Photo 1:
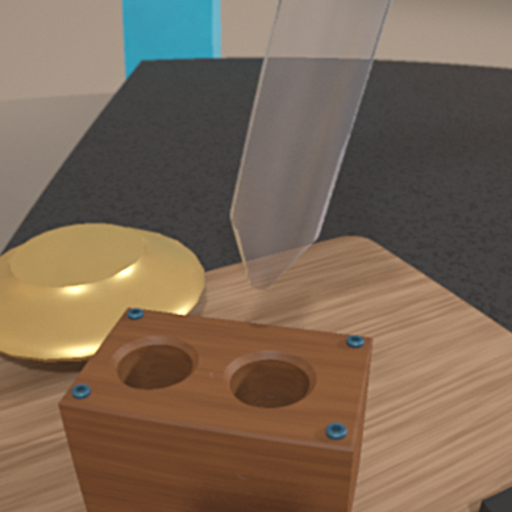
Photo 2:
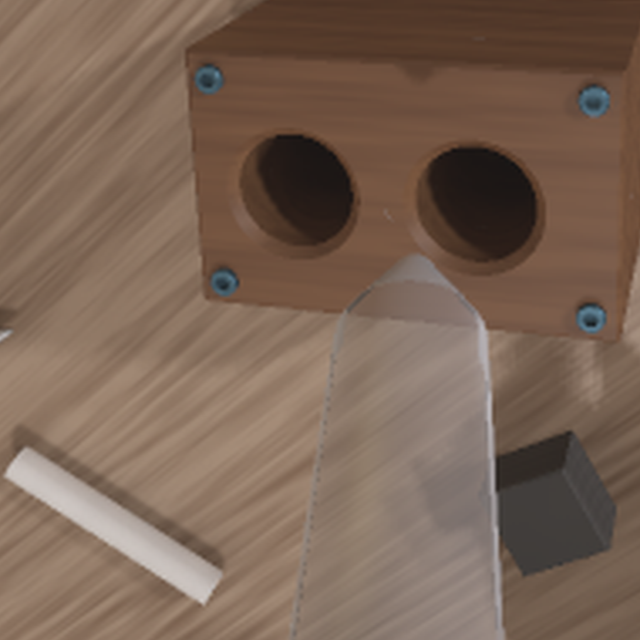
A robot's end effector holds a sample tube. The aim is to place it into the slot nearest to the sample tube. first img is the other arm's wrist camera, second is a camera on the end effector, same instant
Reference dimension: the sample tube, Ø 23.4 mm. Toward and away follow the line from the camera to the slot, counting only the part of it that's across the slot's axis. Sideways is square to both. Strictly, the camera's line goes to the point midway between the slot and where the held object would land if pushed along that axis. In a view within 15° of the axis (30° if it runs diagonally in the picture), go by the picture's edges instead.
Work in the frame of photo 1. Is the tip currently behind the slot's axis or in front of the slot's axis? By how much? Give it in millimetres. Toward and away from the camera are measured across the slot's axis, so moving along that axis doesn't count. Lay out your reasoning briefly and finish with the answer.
Photo 1: tip at [259, 283], slot at [269, 377]
Photo 2: tip at [414, 268], slot at [473, 208]
Let g be the gap along the axis, d the offset away from photo 1's camera, and s the offset to the right in photo 1
s ≈ -2.7 mm
In photo 1 it looks 26.1 mm out along the axis: 0.79 g + 0.61 d + 0.01 s = 26.1
In photo 2 it looks 13.4 mm out along the axis: 0.45 g - 0.68 d - 0.58 s = 13.4
Solving: g = 30.8 mm, d = 3.0 mm
Final answer: 3.0 mm behind

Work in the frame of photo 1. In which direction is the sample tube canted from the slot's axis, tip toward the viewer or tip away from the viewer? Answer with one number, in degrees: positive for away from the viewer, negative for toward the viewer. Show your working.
If it were straight, the sample tube would be seen about 60° from end-on
It's seen about 51° from end-on
Its back end leans 60 - 51 = 9° toward the viewer, so its tip points away from the viewer
Final answer: 9

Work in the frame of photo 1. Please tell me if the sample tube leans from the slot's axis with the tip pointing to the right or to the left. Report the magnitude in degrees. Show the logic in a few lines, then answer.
Tip at [259, 283]
50 mm back along its center line: [301, 122]
If it were straight, that would be at [259, 106]
The difference has a component of 41.3 px to the right
At about 4.19 px/mm, that's 41.3 / 4.19 = 9.9 mm
Its back end leans asin(9.9 / 50) = 11° that way, so its tip points to the left
Final answer: 11 degrees left

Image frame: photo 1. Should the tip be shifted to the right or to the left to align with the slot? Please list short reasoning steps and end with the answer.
Tip at [259, 283], slot at [269, 377]
Gap along the axis ≈ 30.9 mm
Pushed straight in, it lands at [260, 372]
Its miss has a component of 9.1 px to the left
Scale that way ≈ 3.34 px/mm
Offset = 9.1 / 3.34 = 2.7 mm
Final answer: right
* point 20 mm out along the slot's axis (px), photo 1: [269, 321]
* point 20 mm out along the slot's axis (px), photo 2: [449, 253]
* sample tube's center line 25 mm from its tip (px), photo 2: [409, 362]
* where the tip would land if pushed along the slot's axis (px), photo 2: [456, 197]

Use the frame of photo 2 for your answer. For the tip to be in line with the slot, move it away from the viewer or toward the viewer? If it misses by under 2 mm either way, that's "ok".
ok

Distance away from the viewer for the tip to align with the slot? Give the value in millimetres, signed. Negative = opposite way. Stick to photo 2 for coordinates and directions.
0.3
